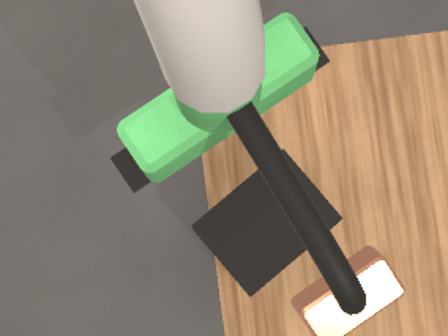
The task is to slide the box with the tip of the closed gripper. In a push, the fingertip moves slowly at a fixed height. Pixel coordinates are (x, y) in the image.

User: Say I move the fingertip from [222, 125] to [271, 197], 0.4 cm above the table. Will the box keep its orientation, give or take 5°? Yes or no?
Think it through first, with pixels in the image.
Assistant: In the image, it goes mostly down.
The center of mass is at [266, 224].
The push's line passes right of the center of mass.
Pushing down, right of the center of mass, turns it clockwise.
Answer: No
